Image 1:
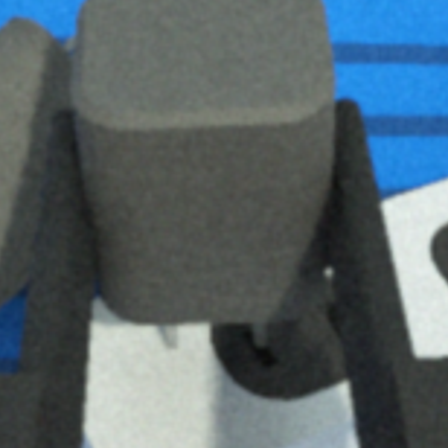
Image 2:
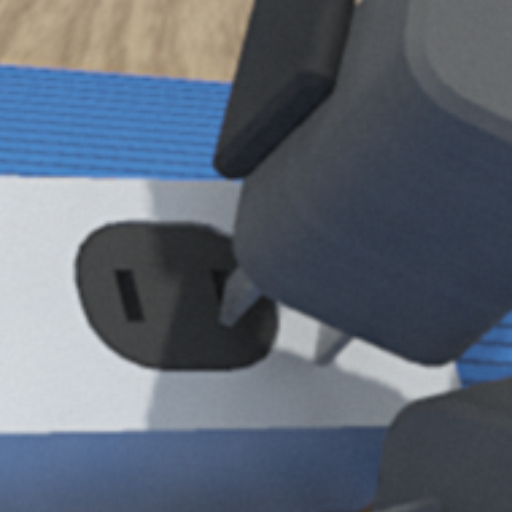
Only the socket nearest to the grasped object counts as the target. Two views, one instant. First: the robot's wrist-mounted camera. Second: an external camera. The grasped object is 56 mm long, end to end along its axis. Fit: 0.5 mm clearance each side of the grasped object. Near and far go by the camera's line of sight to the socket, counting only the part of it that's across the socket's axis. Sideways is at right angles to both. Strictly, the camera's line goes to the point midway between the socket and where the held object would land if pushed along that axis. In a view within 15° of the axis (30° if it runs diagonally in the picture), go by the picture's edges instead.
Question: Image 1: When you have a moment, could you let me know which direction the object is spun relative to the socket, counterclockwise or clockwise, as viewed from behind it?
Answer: Clockwise
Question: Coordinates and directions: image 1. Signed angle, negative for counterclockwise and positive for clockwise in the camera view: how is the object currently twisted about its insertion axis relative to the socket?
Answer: 24°
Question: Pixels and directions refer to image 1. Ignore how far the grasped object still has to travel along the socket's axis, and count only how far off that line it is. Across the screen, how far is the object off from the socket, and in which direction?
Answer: 12.0 mm to the left
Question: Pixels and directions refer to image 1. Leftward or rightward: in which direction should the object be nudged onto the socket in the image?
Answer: Rightward
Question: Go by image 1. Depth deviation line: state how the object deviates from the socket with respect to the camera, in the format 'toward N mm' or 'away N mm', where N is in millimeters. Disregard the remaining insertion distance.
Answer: toward 2.0 mm
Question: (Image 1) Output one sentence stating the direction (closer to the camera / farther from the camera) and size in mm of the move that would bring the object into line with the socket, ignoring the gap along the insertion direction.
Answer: Move it 2.0 mm farther from the camera.
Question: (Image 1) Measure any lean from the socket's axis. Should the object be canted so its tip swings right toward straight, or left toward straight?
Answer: Left
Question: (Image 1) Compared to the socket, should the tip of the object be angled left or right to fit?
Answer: Left.
